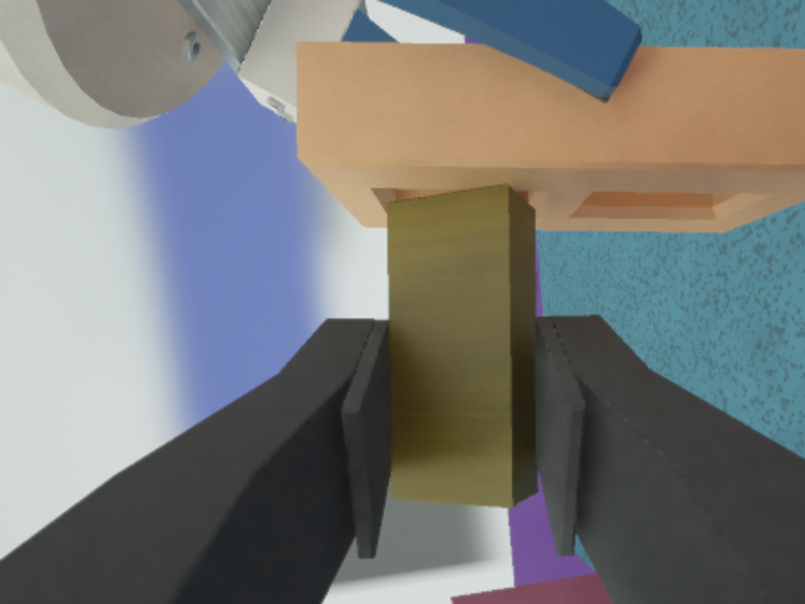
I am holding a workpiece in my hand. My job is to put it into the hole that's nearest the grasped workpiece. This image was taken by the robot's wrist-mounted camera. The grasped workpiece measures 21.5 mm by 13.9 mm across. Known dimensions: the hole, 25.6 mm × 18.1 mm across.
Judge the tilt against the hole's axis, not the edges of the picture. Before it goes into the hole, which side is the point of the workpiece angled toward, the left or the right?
It's angled toward the left.

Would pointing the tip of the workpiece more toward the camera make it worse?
No

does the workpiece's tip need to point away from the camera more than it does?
no

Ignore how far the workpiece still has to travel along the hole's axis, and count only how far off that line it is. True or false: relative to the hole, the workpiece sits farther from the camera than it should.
False

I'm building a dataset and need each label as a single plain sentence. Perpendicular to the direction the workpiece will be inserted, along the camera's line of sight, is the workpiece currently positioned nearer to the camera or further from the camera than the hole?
It is positioned nearer to the camera.

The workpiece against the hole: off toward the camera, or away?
toward the camera
